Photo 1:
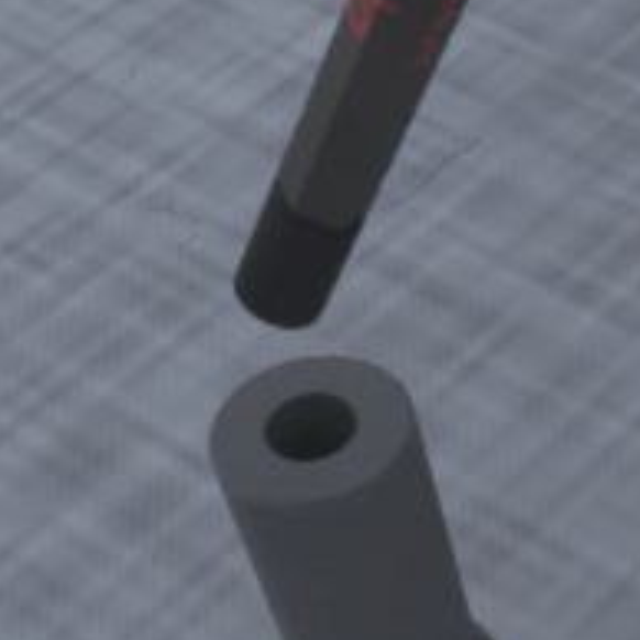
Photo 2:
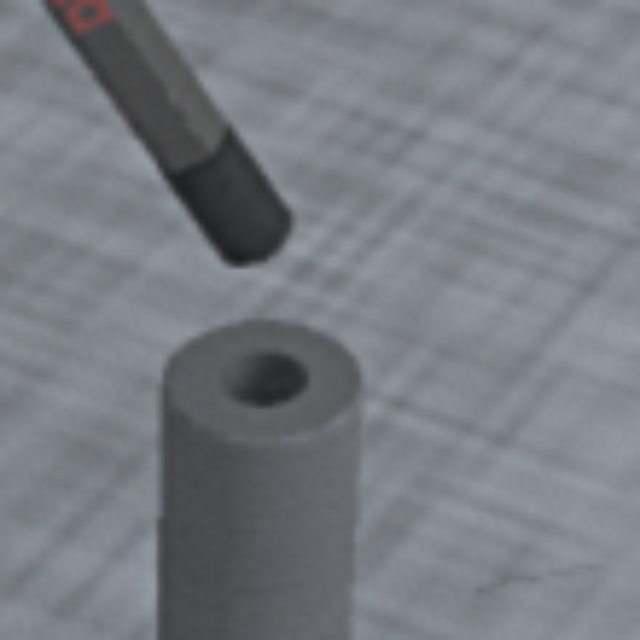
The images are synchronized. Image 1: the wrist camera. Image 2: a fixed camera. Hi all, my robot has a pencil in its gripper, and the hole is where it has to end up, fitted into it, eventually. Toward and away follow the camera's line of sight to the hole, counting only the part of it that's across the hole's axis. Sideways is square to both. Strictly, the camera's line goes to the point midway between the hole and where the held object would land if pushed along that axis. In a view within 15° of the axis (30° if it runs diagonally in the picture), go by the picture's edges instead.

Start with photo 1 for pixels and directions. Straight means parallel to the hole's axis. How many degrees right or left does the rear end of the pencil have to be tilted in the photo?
27° left.

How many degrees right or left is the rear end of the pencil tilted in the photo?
27° right.

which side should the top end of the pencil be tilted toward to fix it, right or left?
left
